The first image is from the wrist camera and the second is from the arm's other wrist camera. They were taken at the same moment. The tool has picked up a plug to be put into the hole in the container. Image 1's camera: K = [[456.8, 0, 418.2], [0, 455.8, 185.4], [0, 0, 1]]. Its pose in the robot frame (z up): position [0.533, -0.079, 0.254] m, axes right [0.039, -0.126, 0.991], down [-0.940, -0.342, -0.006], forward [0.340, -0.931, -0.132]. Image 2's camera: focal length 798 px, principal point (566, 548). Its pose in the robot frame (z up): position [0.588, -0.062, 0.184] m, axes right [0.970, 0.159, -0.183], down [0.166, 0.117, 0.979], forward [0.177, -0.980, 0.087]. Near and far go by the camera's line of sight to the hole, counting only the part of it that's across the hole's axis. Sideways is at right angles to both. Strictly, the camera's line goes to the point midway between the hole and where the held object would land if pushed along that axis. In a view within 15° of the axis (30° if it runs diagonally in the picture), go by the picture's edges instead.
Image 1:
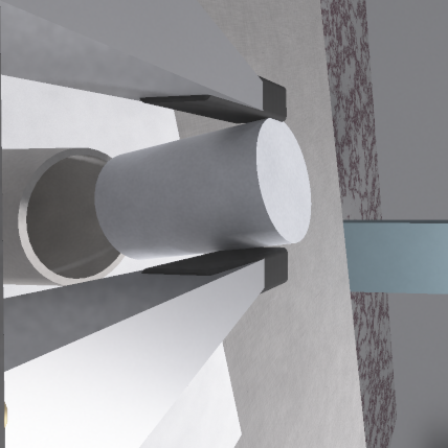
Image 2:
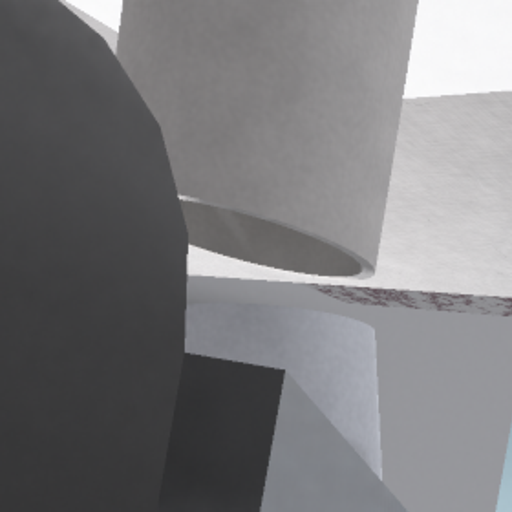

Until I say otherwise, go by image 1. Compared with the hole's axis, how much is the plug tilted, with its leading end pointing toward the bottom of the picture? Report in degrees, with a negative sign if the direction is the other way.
9

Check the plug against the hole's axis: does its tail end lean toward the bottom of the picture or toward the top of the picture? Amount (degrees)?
9 degrees up

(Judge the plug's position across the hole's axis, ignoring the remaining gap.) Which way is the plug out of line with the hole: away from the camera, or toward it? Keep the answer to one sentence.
It is out of line away from the camera.

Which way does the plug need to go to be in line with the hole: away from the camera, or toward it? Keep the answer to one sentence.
It needs to go toward the camera.

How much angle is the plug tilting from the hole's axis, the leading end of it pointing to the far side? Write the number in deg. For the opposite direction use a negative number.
-1
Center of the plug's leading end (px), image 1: (139, 206)
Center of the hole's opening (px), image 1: (86, 216)
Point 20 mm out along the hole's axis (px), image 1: (164, 216)
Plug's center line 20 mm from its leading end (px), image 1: (214, 192)
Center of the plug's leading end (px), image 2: (273, 325)
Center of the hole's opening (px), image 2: (245, 240)
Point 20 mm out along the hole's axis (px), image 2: (222, 398)
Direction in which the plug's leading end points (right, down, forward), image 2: [0.02, -1.00, -0.08]
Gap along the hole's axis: 9.0 mm
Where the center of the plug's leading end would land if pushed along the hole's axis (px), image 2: (283, 256)
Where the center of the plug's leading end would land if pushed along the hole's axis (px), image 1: (105, 206)
